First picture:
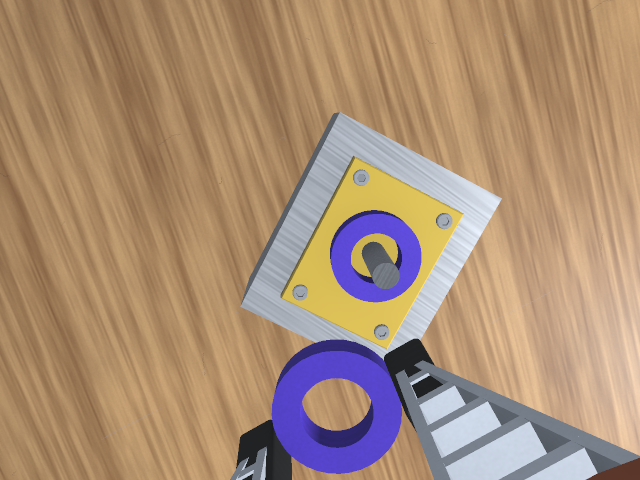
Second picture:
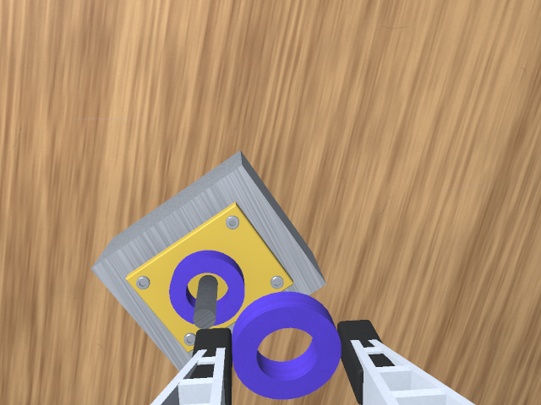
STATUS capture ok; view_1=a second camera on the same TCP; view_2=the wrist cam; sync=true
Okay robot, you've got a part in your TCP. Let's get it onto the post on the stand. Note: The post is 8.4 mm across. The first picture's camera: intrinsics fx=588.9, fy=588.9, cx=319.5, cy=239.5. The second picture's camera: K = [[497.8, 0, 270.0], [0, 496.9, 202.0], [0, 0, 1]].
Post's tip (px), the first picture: (386, 276)
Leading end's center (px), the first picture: (336, 398)
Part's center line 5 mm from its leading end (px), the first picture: (336, 406)
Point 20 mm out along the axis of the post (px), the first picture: (396, 294)
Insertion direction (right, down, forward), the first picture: [-0.03, -0.20, 0.98]
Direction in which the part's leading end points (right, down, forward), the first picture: [0.02, -0.15, 0.99]
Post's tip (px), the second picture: (204, 319)
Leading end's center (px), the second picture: (283, 336)
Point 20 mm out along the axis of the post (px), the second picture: (201, 347)
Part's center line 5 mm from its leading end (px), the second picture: (285, 346)
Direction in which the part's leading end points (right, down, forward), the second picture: [-0.10, -0.32, 0.94]
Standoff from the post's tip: 3.52 cm
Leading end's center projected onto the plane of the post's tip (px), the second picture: (274, 288)
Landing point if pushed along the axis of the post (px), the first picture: (329, 346)
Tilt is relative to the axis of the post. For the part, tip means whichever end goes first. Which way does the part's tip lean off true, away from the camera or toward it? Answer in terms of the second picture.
Toward
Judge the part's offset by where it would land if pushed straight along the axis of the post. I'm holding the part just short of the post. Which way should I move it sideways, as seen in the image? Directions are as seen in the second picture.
Left.
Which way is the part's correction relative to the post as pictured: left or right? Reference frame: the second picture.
Left
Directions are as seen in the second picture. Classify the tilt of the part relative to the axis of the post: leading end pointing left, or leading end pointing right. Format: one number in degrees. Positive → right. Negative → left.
-1.4
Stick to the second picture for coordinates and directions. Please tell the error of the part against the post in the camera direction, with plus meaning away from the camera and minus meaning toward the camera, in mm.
-11.4 mm
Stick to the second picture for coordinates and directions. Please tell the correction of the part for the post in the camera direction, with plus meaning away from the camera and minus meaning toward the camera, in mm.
+11.4 mm
